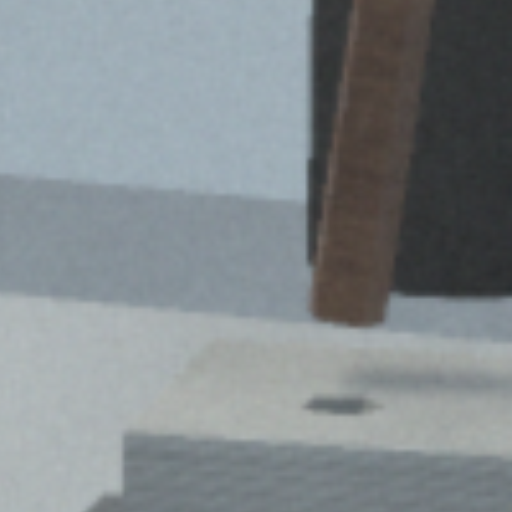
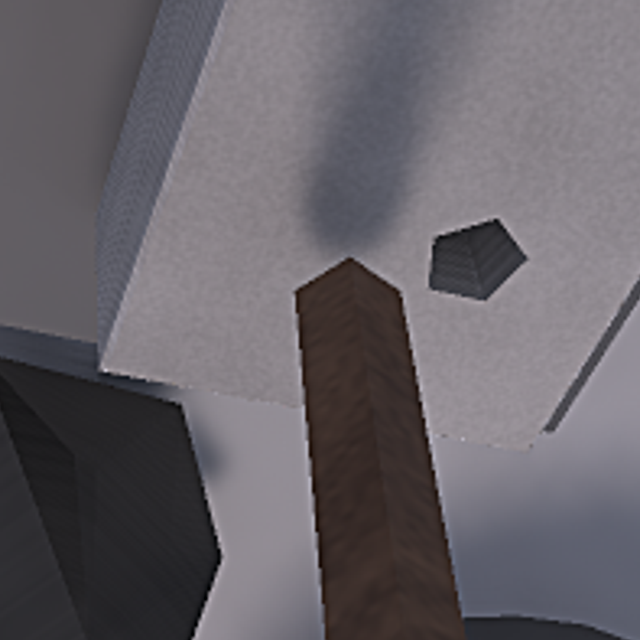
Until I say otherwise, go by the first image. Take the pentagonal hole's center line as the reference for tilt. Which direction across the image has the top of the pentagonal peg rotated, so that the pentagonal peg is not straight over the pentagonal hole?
Right

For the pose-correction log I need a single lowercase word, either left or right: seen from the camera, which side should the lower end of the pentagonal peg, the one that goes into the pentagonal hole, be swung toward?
right

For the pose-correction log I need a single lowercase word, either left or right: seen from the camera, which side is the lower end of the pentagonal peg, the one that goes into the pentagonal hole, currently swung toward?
left

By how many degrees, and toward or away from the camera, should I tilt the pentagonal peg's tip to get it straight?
4 degrees, away from the camera.

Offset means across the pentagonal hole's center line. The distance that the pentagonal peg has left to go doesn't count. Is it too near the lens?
No
